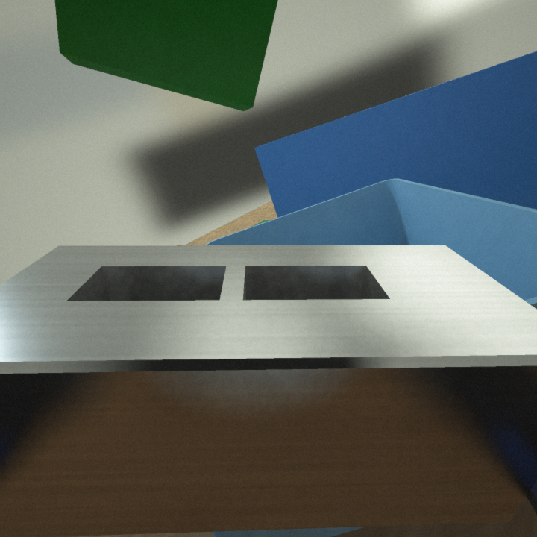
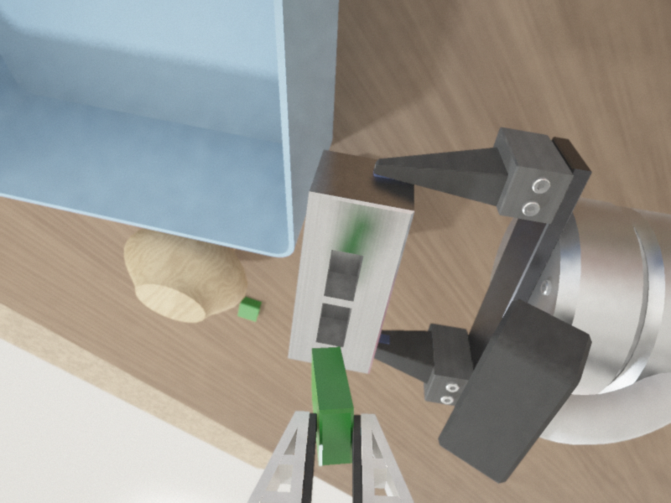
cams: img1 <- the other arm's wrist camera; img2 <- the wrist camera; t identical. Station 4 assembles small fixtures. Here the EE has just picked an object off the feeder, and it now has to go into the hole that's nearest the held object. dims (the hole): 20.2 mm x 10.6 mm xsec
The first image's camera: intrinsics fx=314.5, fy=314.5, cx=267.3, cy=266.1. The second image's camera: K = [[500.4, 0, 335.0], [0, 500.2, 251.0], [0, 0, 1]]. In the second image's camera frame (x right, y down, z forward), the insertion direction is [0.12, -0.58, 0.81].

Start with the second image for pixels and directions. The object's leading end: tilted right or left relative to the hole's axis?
Left

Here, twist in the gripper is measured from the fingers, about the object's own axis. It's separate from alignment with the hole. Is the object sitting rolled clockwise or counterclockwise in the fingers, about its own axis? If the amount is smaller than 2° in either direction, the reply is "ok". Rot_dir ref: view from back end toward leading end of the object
ok

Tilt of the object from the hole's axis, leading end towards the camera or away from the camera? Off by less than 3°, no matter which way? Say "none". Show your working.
If it were straight, the object would be seen about 50° from end-on
It's seen about 36° from end-on
Its back end leans 50 - 36 = 14° towards the camera, so its leading end points away from the camera
=> Away

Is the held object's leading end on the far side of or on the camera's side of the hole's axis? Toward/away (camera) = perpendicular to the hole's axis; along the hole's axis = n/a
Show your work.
The second image: leading end at (325, 371), hole at (333, 325)
The first image: leading end at (168, 83), hole at (155, 281)
Let g be the gap along the axis, d the offset away from the second image's camera, and s the offset to the right in the second image
s ≈ 0.2 mm
In the second image it looks 14.3 mm out along the axis: 0.7 g + 0.71 d = 14.3
In the first image it looks 4.8 mm across the axis (right is positive): -0.94 d - 0.33 s = 4.8
Solving: g = 25.7 mm, d = -5.2 mm
=> Camera's side

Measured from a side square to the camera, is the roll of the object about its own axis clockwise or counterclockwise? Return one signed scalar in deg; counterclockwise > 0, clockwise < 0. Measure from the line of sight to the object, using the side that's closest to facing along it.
-8

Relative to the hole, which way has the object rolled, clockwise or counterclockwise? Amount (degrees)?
8° counterclockwise

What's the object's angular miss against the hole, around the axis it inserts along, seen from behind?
8 degrees counterclockwise

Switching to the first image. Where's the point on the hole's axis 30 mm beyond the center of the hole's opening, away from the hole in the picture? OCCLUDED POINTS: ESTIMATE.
(114, 34)

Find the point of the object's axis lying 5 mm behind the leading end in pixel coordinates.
(172, 29)

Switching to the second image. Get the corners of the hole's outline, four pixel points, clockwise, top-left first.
(322, 302), (352, 308), (343, 347), (315, 342)

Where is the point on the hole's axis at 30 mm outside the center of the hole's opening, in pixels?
(321, 392)

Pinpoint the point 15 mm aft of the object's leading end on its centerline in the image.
(330, 402)

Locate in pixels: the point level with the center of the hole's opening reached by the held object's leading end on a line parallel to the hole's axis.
(335, 315)

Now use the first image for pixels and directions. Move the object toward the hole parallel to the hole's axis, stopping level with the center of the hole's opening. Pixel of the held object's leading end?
(189, 281)

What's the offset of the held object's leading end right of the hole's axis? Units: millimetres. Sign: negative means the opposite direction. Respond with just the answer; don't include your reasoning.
4.9

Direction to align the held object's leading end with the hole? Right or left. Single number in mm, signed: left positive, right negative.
4.9
